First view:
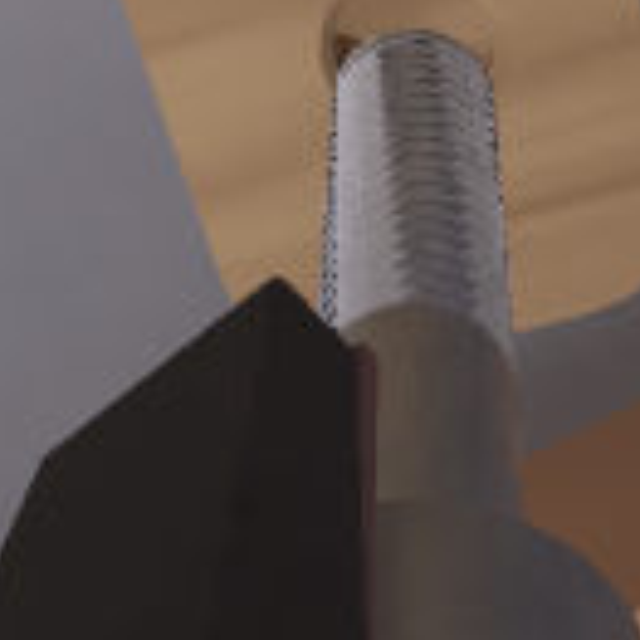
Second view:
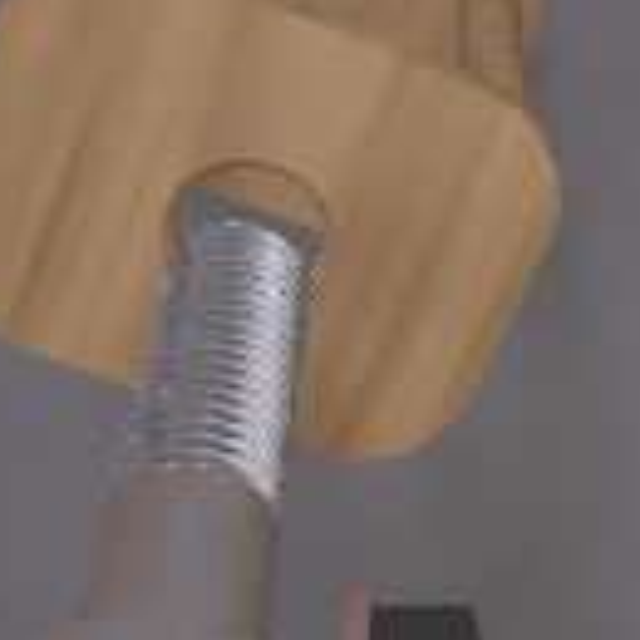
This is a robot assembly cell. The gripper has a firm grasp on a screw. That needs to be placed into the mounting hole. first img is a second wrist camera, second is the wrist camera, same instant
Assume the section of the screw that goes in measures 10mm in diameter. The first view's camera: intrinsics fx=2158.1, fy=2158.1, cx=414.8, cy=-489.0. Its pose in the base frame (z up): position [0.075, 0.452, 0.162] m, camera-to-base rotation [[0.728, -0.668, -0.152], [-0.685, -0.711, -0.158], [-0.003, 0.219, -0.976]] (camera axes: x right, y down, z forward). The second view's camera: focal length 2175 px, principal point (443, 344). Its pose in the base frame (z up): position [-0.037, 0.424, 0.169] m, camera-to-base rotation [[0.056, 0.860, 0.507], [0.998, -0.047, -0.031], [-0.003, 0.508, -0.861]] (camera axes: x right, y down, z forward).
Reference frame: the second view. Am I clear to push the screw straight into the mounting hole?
Yes. It's lined up and straight, so guide it straight in.
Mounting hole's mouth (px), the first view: (414, 49)
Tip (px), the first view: (414, 99)
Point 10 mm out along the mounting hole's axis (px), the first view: (413, 127)
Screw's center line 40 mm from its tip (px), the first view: (413, 563)
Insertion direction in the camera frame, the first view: [0.00, -0.22, 0.98]
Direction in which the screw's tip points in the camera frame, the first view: [0.00, -0.22, 0.97]
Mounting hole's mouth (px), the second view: (247, 238)
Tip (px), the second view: (238, 282)
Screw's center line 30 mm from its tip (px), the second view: (189, 548)
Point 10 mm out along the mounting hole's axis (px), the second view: (235, 310)
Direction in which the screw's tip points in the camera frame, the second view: [0.01, -0.51, 0.86]
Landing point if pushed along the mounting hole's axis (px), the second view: (246, 237)
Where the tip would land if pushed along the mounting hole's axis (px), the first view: (414, 50)
